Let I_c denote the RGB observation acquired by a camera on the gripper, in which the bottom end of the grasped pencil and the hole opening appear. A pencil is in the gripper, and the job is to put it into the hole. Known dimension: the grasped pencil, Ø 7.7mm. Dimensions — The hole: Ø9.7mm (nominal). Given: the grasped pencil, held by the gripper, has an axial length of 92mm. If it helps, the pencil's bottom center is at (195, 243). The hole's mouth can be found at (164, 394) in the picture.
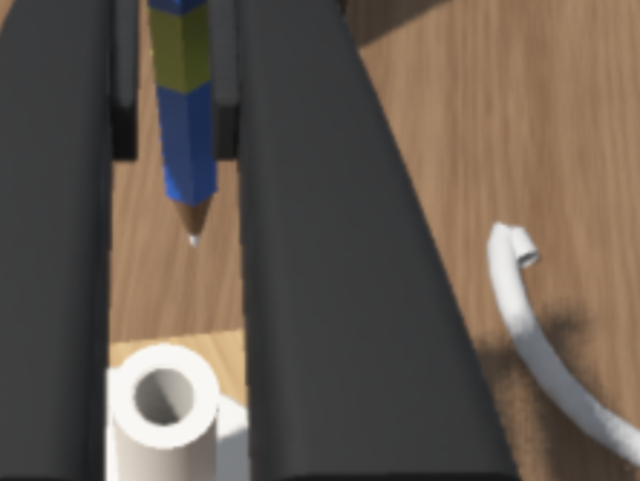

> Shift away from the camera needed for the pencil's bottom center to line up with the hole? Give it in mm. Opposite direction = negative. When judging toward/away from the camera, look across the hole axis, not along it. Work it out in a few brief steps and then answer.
Bottom at (195, 243), hole at (164, 394)
Gap along the axis ≈ 42.8 mm
Pushed straight in, it lands at (193, 383)
Its miss has a component of 11.5 px further from the camera
Scale that way ≈ 5.92 px/mm
Offset = 11.5 / 5.92 = 1.9 mm
=> -1.9
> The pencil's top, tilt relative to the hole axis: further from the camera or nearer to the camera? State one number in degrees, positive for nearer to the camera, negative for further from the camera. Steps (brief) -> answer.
If it were straight, the pencil would be seen about 31° from end-on
It's seen about 31° from end-on
Its top leans 31 - 31 = 0°
=> 0
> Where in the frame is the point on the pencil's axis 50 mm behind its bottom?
(177, 0)
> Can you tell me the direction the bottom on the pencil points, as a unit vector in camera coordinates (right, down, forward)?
[0.04, 0.68, 0.73]
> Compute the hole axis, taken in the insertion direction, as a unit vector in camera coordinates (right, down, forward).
[0.00, 0.68, 0.74]
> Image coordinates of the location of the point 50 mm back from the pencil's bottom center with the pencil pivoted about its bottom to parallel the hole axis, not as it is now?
(198, 1)
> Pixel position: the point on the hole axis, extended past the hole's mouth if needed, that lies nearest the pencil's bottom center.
(161, 256)
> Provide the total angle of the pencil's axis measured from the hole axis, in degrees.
3°
